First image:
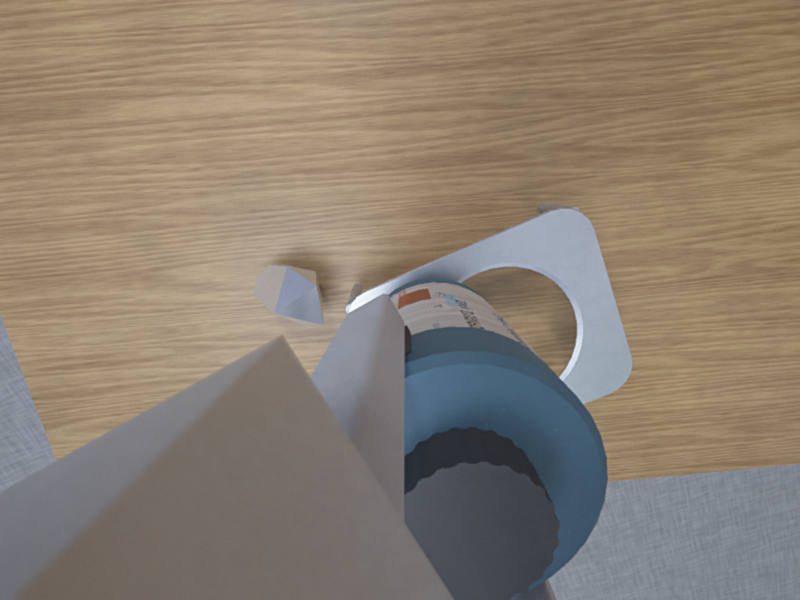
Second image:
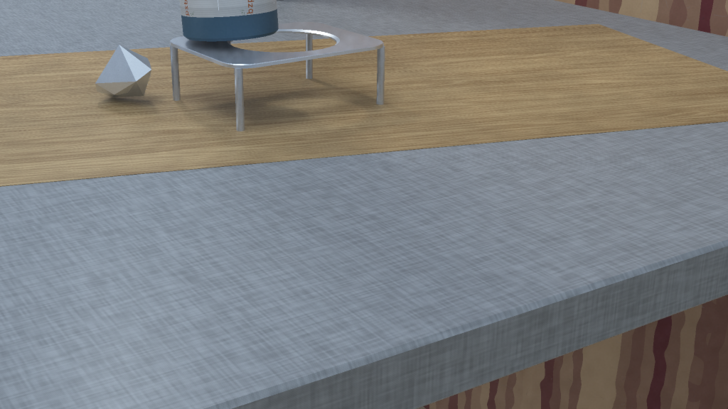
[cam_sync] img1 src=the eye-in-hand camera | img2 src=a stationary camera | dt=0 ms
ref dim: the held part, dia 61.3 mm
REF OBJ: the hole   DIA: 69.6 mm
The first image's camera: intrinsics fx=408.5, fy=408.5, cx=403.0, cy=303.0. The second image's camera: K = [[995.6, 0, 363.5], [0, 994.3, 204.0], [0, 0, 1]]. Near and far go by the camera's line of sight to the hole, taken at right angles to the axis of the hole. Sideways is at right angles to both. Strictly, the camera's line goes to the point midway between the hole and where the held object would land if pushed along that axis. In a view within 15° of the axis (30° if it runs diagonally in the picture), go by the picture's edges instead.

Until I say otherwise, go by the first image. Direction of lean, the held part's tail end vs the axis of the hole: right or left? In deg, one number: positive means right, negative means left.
0
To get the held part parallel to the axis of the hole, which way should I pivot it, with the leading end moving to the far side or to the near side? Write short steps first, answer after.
Leading end at (432, 344)
50 mm back along its center line: (443, 391)
If it were straight, that would be at (448, 401)
The difference has a component of 11.6 px to the near side
At about 2.7 px/mm, that's 11.6 / 2.7 = 4.3 mm
Its tail end leans asin(4.3 / 50) = 5° that way, so its leading end points to the far side
Answer: Near side
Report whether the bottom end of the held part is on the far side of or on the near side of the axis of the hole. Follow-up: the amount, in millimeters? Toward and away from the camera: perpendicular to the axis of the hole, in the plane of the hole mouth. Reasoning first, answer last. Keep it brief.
The first image: leading end at (432, 344), hole at (504, 340)
The second image: leading end at (231, 34), hole at (283, 40)
Let g be the gap along the axis, d the offset away from the first image's camera, and s the offset to the right in the first image
s ≈ -29.8 mm
In the first image it looks -16.6 mm out along the axis: 0.45 g + 0.88 d + 0.15 s = -16.6
In the second image it looks 3.6 mm out along the axis: 0.98 g - 0.17 d + 0.12 s = 3.6
Solving: g = 4.5 mm, d = -16.1 mm
Answer: Near side, 16.1 mm
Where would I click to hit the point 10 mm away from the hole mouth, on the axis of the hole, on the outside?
(510, 349)
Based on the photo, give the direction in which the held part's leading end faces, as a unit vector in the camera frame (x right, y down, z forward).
[0.00, -0.21, 0.98]
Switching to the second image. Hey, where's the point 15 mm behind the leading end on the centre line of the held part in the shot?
(229, 11)
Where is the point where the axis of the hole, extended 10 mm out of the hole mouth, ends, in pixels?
(283, 24)
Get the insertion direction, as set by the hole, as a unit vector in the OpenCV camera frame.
[-0.01, 0.93, 0.36]
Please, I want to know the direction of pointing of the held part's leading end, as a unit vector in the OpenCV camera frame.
[0.05, 0.95, 0.30]
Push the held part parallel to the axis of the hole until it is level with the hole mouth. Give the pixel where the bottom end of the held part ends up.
(231, 41)
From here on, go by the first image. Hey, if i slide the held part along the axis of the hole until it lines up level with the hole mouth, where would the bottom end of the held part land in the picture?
(431, 340)
